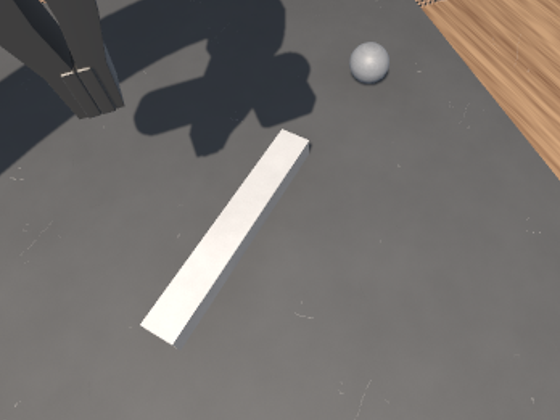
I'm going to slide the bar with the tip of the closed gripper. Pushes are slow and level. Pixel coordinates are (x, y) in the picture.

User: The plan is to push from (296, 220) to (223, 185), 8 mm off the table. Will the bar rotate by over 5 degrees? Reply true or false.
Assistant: true
